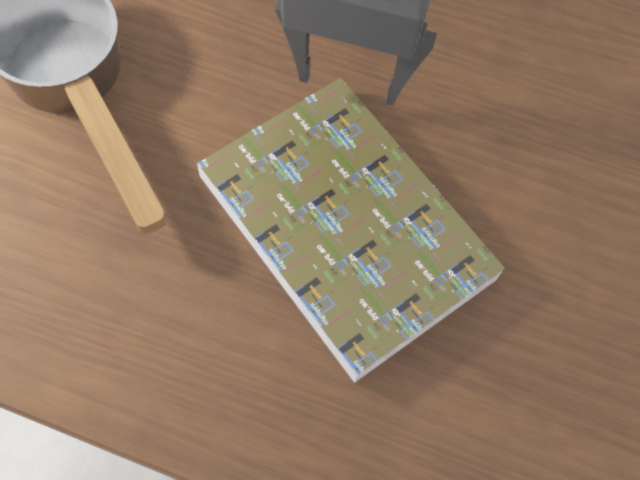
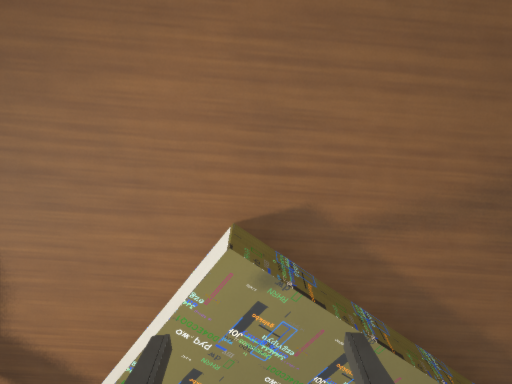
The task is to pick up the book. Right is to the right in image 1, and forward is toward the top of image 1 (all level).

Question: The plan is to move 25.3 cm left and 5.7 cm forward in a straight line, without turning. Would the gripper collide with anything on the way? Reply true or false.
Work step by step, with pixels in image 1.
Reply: Path of the gripper's tip: [347, 90] to [39, 25]
Height above the table: 4.6 cm to 4.6 cm
After 15.6 cm, a finger hits the pan at [113, 40].
Answer: true
